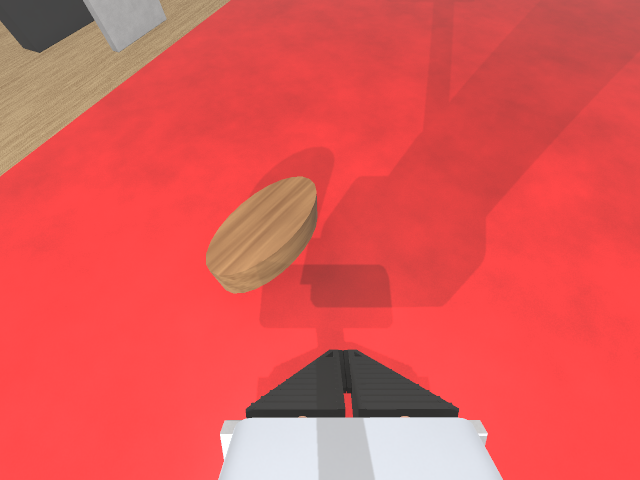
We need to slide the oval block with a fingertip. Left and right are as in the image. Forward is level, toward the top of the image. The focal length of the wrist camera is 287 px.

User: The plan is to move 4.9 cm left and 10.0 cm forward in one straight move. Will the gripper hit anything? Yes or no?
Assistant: Yes

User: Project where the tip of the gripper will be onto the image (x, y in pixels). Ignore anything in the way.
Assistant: [265, 196]
